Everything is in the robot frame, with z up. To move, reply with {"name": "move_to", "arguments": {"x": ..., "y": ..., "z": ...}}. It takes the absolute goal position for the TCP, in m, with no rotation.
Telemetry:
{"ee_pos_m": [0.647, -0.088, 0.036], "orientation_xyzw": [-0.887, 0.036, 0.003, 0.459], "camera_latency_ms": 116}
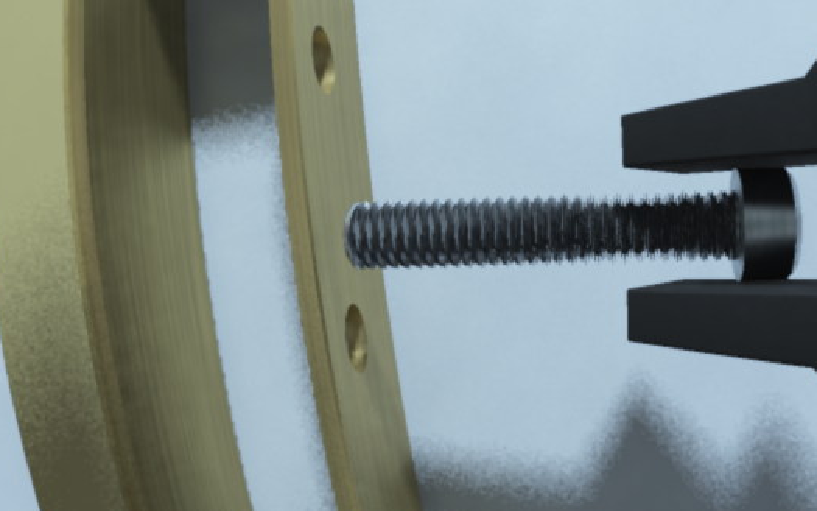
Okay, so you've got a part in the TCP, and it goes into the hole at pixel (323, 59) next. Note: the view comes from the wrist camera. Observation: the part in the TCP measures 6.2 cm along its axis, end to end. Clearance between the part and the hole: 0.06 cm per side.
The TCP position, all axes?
[0.647, -0.088, 0.036]
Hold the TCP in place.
{"name": "move_to", "arguments": {"x": 0.647, "y": -0.088, "z": 0.036}}
